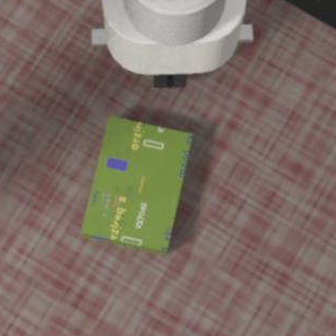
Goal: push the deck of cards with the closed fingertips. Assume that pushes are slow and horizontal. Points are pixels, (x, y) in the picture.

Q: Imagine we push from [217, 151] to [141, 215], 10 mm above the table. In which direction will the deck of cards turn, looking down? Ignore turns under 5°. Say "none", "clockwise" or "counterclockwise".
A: clockwise
